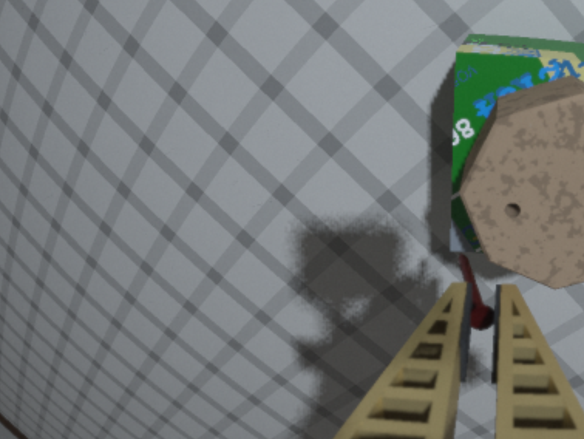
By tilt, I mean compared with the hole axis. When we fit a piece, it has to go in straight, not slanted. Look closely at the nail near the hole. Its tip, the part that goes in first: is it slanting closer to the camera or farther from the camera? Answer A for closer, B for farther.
B
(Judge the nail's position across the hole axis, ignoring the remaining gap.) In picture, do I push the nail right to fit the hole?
Yes
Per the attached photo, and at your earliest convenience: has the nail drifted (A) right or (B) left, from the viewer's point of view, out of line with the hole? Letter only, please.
B
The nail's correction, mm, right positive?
16 mm
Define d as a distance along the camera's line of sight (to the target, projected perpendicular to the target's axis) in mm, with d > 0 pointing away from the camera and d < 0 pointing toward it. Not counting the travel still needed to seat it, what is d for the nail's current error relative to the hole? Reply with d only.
17
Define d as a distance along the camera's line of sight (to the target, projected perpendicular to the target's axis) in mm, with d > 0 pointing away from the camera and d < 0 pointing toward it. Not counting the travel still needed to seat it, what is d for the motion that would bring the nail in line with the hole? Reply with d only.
-17
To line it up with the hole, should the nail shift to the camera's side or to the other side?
the camera's side
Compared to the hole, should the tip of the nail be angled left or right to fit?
Right.
